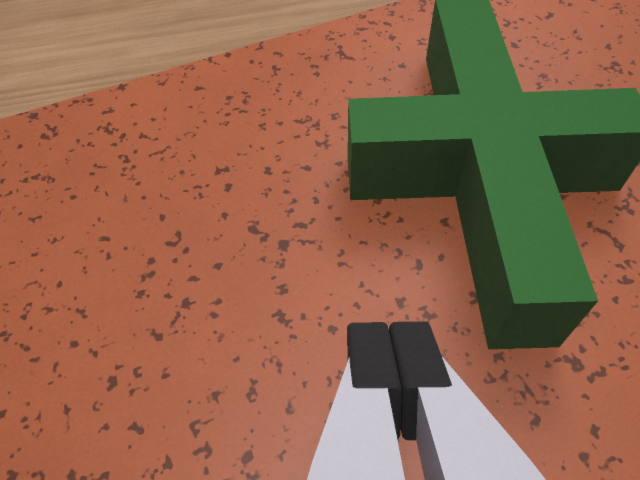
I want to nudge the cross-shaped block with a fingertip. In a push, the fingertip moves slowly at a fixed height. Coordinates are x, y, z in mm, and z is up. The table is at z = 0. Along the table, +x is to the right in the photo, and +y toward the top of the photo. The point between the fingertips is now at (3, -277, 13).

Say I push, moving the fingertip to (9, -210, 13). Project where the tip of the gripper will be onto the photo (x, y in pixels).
(394, 104)

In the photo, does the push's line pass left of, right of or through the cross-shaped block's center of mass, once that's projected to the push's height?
Left of it

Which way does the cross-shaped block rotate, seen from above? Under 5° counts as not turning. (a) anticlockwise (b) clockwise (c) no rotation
b

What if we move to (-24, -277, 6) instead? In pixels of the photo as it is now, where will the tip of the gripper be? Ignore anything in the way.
(251, 362)

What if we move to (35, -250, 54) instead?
(608, 69)
